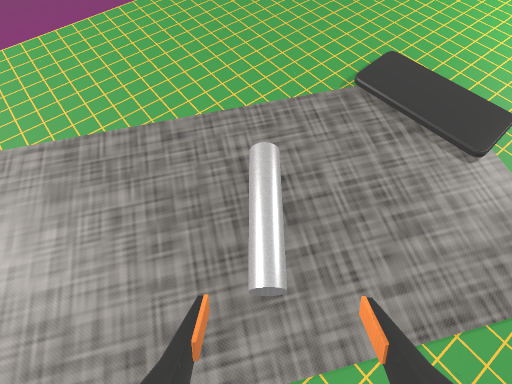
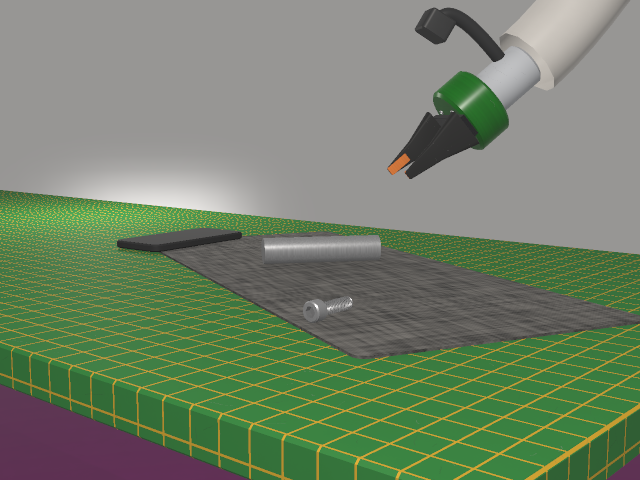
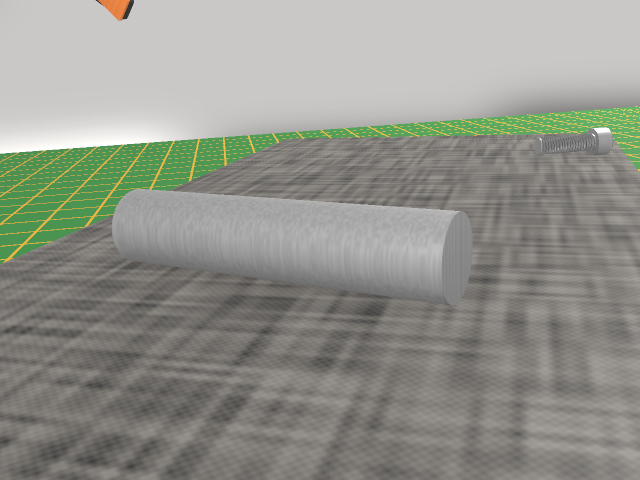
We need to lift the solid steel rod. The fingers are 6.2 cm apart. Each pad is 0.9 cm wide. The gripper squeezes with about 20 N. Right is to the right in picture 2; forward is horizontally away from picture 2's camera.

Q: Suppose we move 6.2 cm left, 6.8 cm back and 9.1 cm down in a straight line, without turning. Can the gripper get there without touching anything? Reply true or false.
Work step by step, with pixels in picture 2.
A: Path of the gripper's tip: (398, 173) to (337, 275)
Height above the table: 8.6 cm to -0.4 cm
After 8.3 cm, a finger hits the solid steel rod at (355, 236).
Answer: false
